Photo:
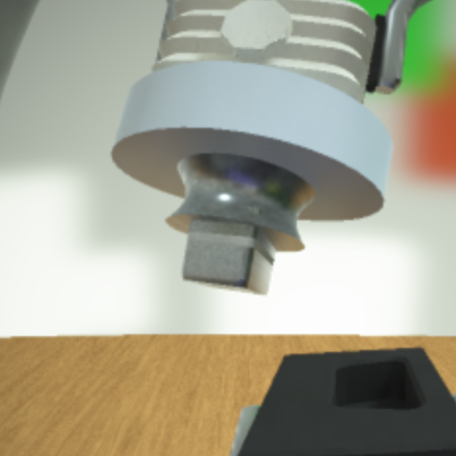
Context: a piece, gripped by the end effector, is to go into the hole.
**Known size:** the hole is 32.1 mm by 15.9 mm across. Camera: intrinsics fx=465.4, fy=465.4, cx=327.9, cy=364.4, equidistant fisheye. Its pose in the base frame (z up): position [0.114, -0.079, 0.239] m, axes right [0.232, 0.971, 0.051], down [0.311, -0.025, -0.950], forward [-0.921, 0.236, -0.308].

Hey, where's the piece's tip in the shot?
[227, 288]
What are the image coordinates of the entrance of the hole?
[373, 379]
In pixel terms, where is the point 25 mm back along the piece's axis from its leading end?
[251, 166]
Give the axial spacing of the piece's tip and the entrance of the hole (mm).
21
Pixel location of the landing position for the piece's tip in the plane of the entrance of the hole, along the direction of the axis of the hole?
[239, 388]
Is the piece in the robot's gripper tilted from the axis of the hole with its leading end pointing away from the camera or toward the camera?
toward
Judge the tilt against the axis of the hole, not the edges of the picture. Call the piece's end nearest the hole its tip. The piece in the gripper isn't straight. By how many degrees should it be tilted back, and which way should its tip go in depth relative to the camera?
10°, tip away from the camera
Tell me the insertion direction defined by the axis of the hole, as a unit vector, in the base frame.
[0.05, 0.11, -0.99]
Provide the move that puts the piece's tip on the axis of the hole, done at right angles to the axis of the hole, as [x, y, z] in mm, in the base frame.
[5.7, 26.6, 3.2]
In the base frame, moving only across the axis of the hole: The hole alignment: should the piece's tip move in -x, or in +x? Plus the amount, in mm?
6 mm +x
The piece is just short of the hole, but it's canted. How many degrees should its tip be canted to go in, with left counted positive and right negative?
-15°
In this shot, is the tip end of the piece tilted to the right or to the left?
It's tilted to the left.
